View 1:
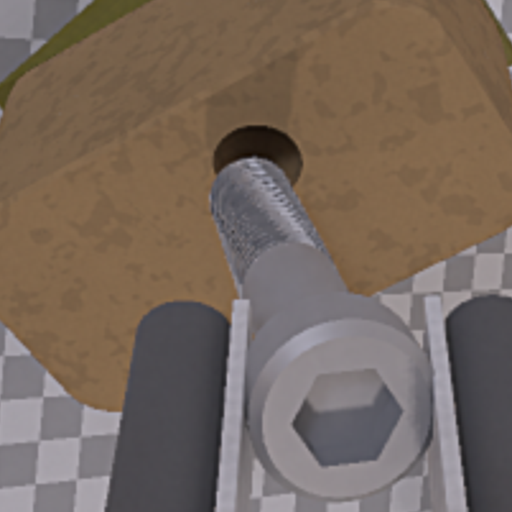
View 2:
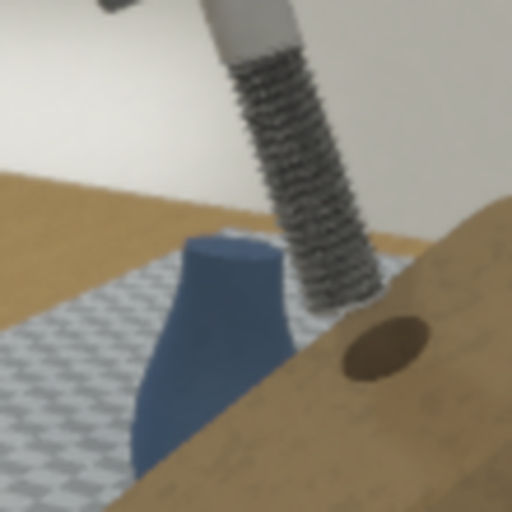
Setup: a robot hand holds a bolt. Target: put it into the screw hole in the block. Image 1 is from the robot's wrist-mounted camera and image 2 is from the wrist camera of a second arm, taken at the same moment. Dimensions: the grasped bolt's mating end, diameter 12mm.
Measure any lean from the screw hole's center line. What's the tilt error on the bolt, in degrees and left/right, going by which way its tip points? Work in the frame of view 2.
15° left

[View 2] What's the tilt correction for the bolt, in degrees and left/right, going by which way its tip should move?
15° right

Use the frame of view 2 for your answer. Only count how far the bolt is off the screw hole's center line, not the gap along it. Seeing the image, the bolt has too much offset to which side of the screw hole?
The left

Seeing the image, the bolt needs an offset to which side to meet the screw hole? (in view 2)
The right

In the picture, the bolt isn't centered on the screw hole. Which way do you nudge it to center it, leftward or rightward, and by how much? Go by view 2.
Rightward, 0.8 mm

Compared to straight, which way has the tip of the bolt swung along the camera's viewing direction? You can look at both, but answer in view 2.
Toward the camera

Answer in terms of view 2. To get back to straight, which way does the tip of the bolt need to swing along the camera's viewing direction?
Away from the camera
